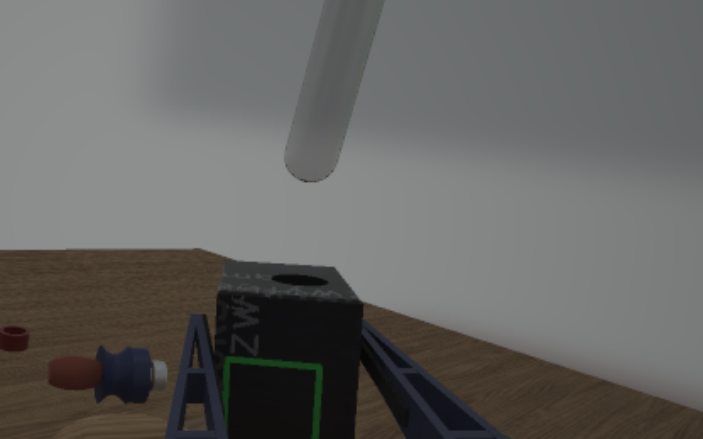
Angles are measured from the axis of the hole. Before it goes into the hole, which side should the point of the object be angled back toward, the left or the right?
It should be angled back toward the right.
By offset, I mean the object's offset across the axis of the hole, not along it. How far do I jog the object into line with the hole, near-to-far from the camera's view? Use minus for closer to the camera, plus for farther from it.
-6 mm
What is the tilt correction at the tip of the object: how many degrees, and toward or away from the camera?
10° toward the camera
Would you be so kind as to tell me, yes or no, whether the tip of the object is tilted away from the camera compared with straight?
Yes
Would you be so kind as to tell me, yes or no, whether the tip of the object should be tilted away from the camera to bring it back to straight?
No
